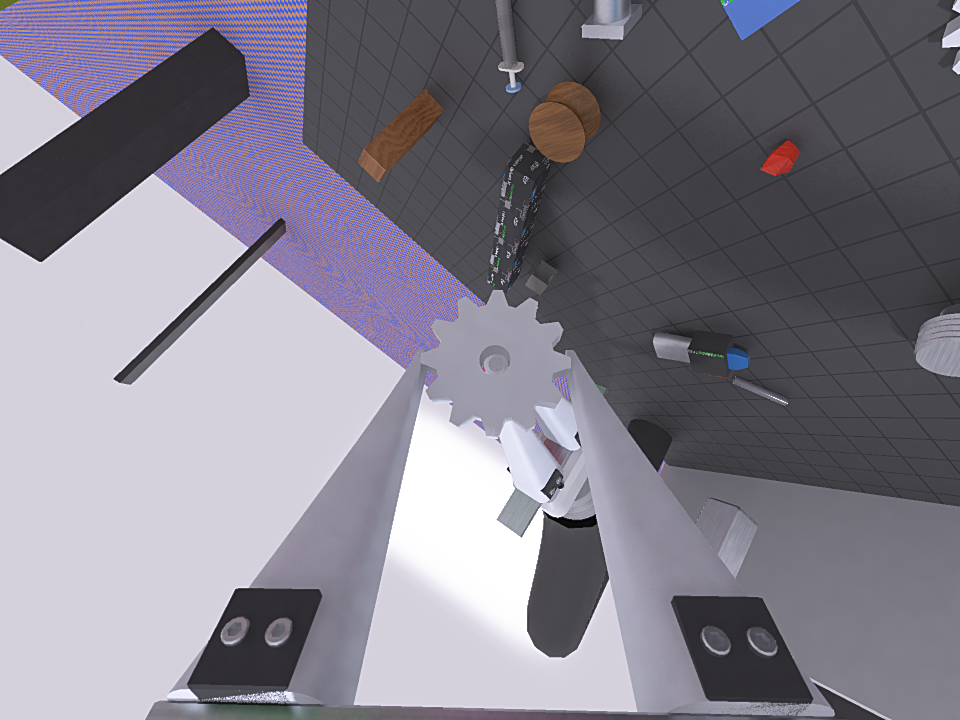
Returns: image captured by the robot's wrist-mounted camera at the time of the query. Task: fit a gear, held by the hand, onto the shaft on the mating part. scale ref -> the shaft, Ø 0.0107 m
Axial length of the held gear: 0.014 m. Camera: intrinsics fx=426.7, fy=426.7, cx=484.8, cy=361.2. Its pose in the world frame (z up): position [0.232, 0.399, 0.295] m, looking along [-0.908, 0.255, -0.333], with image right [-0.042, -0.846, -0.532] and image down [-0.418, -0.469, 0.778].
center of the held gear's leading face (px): x=496, y=368
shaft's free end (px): x=496, y=364
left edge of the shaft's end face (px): x=488, y=364
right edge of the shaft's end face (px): x=503, y=364
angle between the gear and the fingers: 48°
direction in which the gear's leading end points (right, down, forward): [0.07, 0.25, 0.97]
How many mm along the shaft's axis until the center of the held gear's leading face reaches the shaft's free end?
Can't tell exactly from nearly end-on: probably 0 to 14 mm. A look from the side would help.
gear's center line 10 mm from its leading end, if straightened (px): x=496, y=365
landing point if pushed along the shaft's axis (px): x=496, y=369
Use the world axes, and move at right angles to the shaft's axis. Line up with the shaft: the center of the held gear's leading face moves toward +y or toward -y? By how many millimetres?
1 mm +y
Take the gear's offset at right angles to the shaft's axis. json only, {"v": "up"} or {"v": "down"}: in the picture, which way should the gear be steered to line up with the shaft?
{"v": "up"}
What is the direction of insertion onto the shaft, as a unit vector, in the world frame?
[-0.96, 0.16, -0.25]
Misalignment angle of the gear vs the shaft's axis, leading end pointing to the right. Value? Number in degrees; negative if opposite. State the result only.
2
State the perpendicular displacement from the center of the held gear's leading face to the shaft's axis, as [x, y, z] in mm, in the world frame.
[0.6, 1.2, -1.7]
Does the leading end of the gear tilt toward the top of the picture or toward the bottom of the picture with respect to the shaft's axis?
down
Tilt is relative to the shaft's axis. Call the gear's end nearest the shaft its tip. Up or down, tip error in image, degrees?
Down 7°
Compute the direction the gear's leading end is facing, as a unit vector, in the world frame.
[-0.98, 0.08, -0.17]
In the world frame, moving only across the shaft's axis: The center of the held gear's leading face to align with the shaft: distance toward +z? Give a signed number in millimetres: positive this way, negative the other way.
-2
